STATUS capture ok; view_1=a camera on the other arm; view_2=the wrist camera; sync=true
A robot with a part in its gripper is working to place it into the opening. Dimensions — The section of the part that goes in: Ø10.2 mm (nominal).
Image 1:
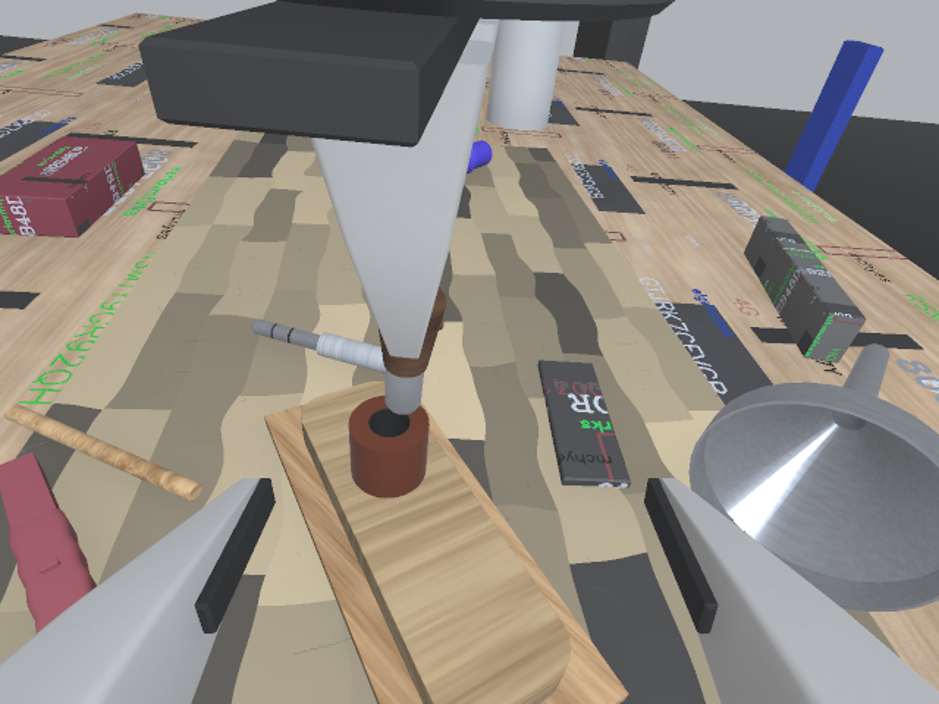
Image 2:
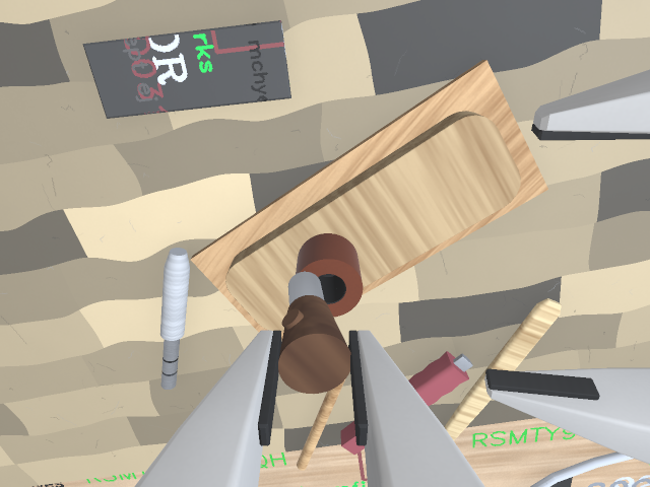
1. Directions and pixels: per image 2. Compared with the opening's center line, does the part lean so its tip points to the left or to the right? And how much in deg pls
left, 6°

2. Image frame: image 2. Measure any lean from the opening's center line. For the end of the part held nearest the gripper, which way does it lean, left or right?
right

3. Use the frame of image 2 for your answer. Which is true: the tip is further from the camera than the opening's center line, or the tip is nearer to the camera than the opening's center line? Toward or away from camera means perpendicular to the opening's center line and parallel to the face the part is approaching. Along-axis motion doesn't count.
nearer

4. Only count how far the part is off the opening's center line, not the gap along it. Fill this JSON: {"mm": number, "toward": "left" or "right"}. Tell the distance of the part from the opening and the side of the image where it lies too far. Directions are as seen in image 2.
{"mm": 7.7, "toward": "left"}

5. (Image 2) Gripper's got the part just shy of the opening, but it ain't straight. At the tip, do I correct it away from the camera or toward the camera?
Toward

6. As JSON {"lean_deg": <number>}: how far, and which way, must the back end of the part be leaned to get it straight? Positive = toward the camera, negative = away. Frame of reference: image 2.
{"lean_deg": -3}

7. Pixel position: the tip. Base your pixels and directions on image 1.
[402, 402]

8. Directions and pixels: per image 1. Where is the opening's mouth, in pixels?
[389, 422]

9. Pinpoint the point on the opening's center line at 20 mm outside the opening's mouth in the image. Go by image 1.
[390, 365]

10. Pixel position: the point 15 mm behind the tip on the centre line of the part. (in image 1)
[405, 365]

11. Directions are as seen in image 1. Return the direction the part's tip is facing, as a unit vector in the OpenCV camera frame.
[-0.13, 0.71, 0.69]

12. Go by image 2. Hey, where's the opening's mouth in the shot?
[328, 289]

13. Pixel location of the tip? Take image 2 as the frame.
[304, 284]

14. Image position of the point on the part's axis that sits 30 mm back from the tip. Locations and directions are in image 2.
[312, 343]

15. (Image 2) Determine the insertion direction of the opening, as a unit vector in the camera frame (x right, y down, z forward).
[0.00, -0.42, 0.91]

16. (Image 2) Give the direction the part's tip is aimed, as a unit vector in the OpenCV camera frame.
[-0.11, -0.38, 0.92]

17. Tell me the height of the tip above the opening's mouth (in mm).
0.7 mm

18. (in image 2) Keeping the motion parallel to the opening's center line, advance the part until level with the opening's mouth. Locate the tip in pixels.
[304, 283]

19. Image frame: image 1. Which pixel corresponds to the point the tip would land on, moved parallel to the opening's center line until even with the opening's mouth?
[402, 404]

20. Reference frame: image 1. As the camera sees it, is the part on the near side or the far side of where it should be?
the far side

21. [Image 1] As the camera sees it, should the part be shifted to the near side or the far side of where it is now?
the near side
